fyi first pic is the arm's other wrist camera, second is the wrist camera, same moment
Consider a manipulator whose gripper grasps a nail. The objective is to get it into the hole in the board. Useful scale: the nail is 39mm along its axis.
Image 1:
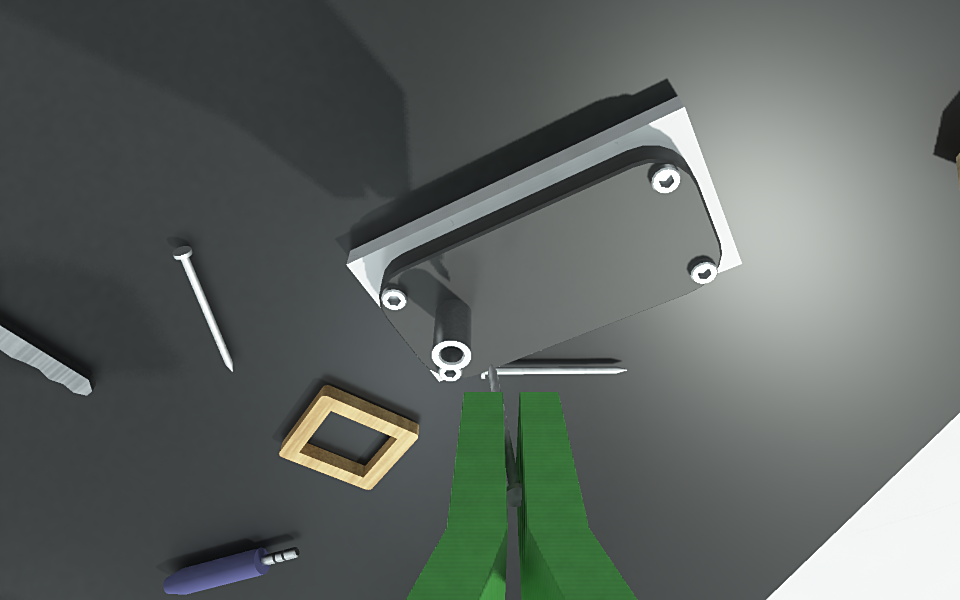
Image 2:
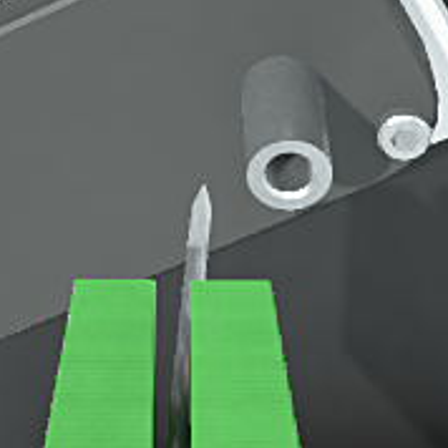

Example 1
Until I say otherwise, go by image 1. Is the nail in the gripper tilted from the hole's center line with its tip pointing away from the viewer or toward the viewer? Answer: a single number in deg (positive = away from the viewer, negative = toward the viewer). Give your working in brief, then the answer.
If it were straight, the nail would be seen about 43° from end-on
It's seen about 34° from end-on
Its tail end leans 43 - 34 = 9° toward the viewer, so its tip points away from the viewer
So: 9
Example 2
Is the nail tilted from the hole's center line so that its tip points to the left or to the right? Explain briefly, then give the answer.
Tip at (491, 364)
30 mm back along its center line: (509, 461)
If it were straight, that would be at (493, 481)
The difference has a component of 15.5 px to the right
At about 5.71 px/mm, that's 15.5 / 5.71 = 2.7 mm
Its tail end leans asin(2.7 / 30) = 5° that way, so its tip points to the left
So: left
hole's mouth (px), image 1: (451, 355)
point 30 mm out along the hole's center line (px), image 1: (446, 469)
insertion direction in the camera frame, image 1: [0.00, -0.61, 0.79]
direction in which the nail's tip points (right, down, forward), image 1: [-0.09, -0.47, 0.88]
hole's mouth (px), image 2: (289, 175)
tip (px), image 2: (204, 185)
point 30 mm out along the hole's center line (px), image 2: (311, 409)
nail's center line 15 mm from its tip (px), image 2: (190, 314)
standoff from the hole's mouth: 2.2 mm
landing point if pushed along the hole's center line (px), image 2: (203, 170)
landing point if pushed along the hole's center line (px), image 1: (490, 357)
